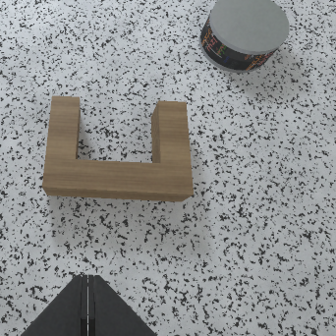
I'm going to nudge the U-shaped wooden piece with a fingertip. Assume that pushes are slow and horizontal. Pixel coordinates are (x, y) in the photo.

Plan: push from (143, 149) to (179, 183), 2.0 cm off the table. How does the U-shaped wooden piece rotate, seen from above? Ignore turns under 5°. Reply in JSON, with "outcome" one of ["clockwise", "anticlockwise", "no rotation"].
{"outcome": "clockwise"}
